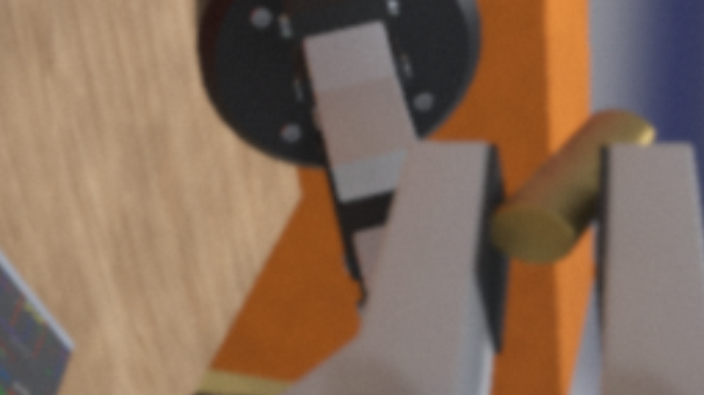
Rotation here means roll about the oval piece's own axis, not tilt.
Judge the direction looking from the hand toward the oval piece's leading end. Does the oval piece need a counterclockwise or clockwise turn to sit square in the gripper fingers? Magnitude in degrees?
counterclockwise, 6.4 degrees
